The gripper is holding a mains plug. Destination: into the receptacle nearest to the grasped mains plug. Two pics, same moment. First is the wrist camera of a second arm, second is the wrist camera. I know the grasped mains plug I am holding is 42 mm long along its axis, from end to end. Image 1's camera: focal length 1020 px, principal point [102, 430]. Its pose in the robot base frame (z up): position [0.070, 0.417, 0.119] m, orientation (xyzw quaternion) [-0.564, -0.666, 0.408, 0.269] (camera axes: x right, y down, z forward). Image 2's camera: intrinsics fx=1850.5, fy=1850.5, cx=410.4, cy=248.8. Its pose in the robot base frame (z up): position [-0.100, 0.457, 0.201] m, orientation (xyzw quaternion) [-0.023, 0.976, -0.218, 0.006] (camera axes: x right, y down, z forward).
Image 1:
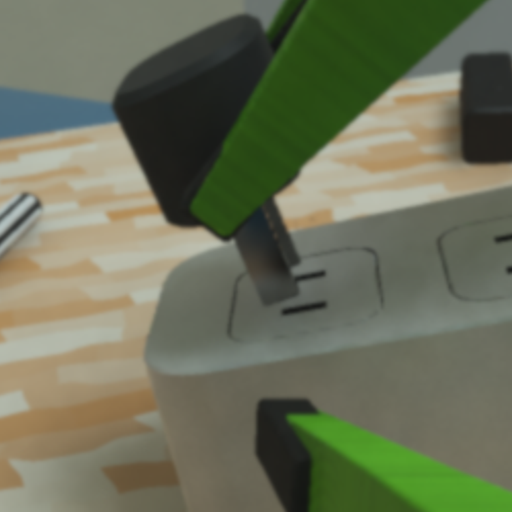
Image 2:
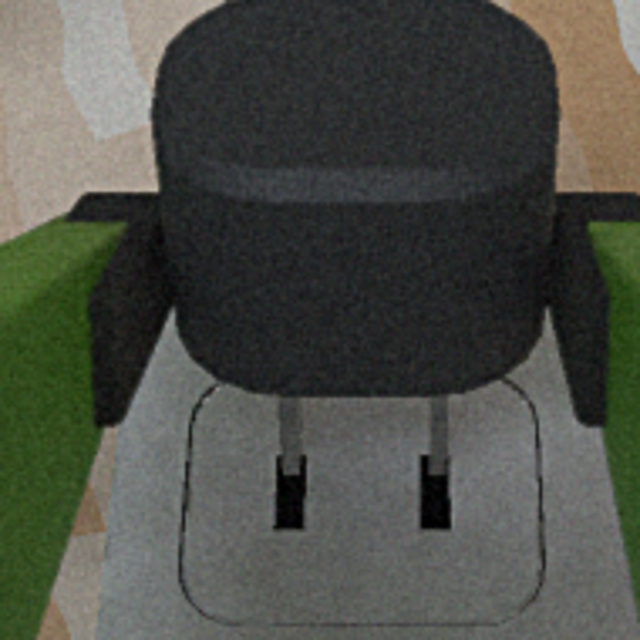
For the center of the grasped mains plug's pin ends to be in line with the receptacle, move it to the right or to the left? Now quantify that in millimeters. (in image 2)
0 mm
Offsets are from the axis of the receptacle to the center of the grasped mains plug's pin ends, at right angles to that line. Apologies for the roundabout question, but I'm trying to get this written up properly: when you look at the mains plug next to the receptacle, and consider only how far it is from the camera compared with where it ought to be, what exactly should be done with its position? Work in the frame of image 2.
Move it closer to the camera
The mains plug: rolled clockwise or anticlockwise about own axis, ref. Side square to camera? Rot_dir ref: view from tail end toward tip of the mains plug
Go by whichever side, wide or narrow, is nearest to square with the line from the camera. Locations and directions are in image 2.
Clockwise
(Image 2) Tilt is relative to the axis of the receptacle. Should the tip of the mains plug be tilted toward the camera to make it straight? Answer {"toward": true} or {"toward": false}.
{"toward": false}
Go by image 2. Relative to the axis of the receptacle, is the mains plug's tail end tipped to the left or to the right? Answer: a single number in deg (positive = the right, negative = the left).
1
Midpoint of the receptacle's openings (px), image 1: [304, 292]
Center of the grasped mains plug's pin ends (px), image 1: [283, 284]
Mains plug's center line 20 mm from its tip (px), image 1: [237, 179]
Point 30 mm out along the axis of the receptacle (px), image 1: [268, 120]
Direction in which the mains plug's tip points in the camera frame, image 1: [0.45, 0.79, 0.41]
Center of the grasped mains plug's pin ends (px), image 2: [365, 449]
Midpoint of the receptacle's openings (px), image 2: [362, 492]
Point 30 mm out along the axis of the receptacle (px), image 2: [353, 300]
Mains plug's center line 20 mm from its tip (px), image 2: [361, 288]
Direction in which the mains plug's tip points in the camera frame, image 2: [0.00, 0.72, 0.69]
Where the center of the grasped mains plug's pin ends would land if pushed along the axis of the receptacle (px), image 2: [366, 461]
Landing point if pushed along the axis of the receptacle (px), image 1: [285, 295]
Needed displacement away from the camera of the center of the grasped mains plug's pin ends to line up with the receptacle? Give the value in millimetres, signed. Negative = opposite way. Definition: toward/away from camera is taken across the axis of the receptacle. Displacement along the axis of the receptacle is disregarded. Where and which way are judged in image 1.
-1
